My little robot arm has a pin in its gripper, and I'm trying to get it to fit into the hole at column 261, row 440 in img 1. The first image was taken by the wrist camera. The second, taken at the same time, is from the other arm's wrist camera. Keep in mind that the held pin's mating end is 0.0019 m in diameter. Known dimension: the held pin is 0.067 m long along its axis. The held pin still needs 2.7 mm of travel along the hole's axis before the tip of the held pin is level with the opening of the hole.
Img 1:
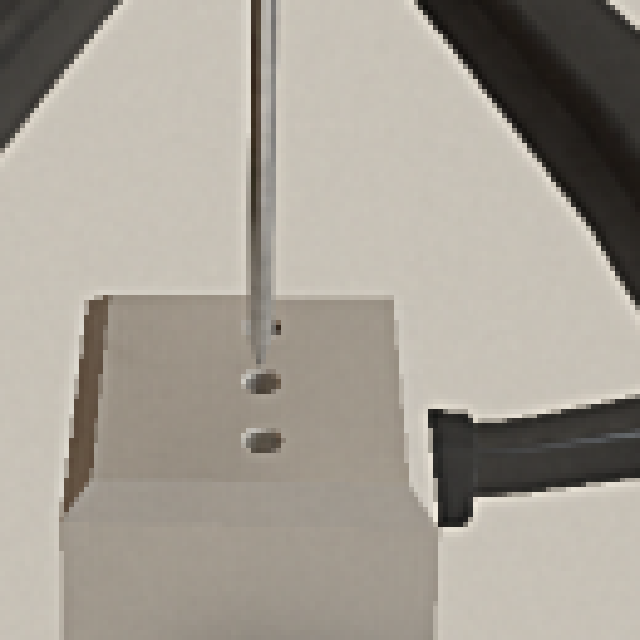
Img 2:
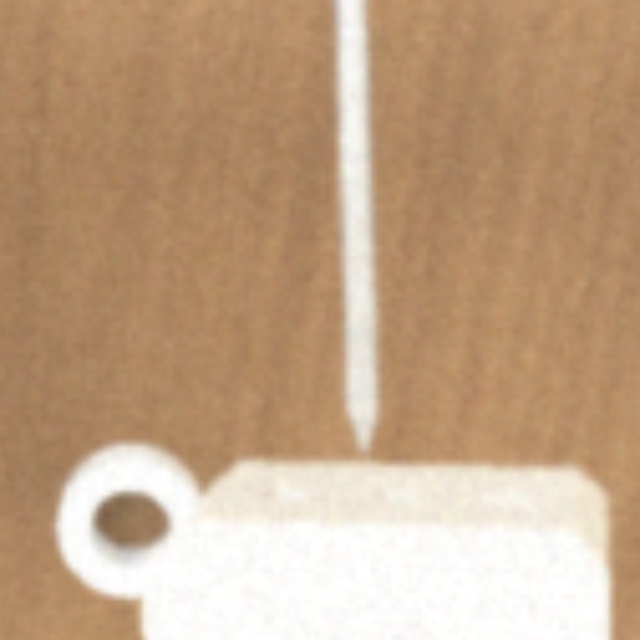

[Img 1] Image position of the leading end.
(259, 367)
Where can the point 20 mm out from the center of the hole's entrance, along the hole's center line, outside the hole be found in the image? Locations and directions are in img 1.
(264, 196)
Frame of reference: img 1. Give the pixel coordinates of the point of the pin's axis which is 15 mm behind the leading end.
(262, 192)
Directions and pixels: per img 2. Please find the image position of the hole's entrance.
(286, 494)
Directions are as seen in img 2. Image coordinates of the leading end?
(364, 452)
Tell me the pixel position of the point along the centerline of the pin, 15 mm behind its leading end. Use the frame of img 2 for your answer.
(357, 209)
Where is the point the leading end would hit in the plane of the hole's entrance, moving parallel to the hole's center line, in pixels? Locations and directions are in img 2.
(364, 495)
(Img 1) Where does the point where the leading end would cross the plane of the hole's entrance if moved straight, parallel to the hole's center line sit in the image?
(259, 398)
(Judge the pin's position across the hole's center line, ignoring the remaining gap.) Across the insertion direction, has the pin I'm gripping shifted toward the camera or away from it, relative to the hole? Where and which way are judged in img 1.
It has shifted away from the camera.
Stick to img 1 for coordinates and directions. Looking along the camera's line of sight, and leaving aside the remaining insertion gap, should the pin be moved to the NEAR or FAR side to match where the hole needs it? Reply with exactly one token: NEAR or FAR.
NEAR
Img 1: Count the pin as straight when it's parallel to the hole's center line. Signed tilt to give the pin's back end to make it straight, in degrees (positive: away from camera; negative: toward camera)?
+2.1°
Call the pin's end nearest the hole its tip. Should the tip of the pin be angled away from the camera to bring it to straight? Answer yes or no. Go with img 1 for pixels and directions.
no
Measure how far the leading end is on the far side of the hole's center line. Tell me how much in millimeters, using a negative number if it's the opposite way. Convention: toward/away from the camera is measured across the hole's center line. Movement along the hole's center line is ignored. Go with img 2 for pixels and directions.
-0.4
